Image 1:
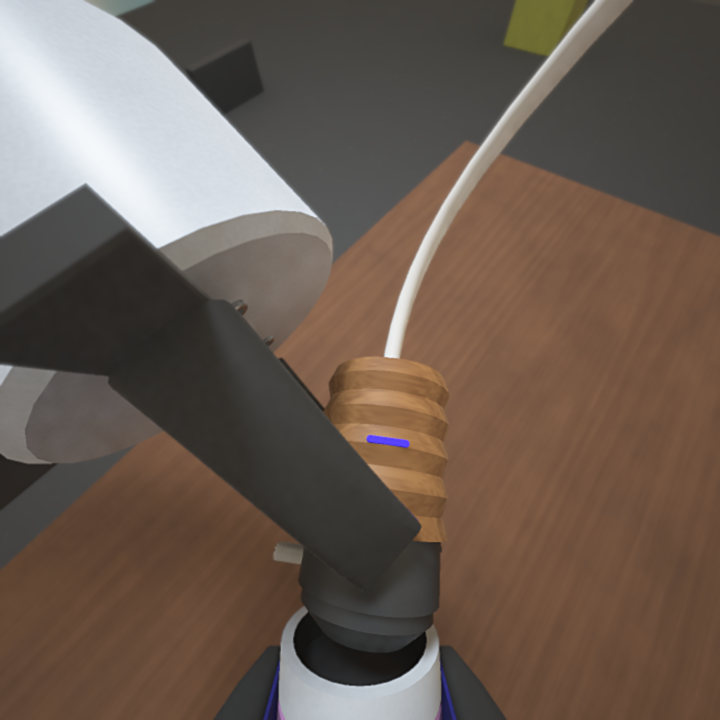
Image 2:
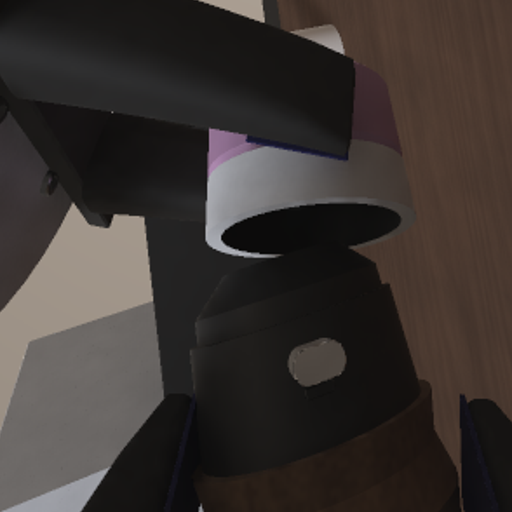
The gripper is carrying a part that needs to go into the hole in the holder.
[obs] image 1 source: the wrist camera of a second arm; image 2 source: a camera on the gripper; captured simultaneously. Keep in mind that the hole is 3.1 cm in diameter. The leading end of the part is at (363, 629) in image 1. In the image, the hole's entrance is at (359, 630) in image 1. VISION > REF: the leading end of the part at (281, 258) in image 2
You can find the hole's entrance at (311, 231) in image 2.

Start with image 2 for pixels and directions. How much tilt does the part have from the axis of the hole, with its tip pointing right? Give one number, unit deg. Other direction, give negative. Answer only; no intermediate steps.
-10
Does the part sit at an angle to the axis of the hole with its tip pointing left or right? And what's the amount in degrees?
left, 10 degrees
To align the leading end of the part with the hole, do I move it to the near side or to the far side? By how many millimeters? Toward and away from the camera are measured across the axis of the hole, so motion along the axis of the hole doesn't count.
0 mm
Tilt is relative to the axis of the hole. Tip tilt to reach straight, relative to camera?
9° away from the camera.
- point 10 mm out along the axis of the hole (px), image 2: (318, 305)
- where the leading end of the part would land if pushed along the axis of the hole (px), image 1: (363, 647)
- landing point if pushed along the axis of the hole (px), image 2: (280, 235)
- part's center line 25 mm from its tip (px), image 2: (324, 472)
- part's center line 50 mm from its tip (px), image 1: (385, 408)
